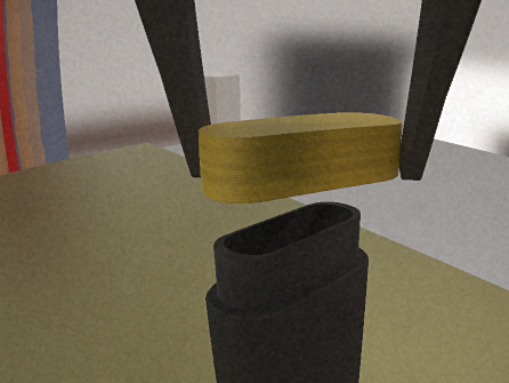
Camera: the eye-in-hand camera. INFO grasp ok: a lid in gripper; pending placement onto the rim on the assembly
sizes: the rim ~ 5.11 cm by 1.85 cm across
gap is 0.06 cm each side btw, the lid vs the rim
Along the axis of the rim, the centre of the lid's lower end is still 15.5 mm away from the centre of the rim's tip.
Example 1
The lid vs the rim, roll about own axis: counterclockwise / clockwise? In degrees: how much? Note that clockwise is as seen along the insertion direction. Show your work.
Across its leading end, its midline runs from [205, 195] to [387, 167]
Matched to the rim, that would run from [222, 205] to [367, 161]
So it's rolled about 18° clockwise
Answer: Clockwise, 18 degrees
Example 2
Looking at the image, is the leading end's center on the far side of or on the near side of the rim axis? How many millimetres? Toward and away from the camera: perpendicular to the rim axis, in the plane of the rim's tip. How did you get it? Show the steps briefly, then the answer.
Leading end at [306, 179], rim at [292, 226]
Gap along the axis ≈ 15.5 mm
Pushed straight on, it lands at [305, 234]
Its miss has a component of 7.9 px to the near side
Scale that way ≈ 1.38 px/mm
Offset = 7.9 / 1.38 = 5.7 mm
Answer: Near side, 5.7 mm
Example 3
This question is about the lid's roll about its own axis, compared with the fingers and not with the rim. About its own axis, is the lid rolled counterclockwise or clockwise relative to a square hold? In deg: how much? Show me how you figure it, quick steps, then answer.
Across its leading end, its midline runs from [205, 195] to [387, 167]
Square in the fingers, that would run from [202, 179] to [410, 181]
So it's rolled about 31° counterclockwise
Answer: Counterclockwise, 31 degrees
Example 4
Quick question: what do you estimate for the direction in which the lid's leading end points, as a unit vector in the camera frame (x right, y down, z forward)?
[-0.02, 0.90, 0.43]
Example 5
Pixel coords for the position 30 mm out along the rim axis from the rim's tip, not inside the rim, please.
[292, 120]
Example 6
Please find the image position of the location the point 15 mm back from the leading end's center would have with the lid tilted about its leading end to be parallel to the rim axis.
[306, 122]
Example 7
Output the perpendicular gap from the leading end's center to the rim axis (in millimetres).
6.8 mm
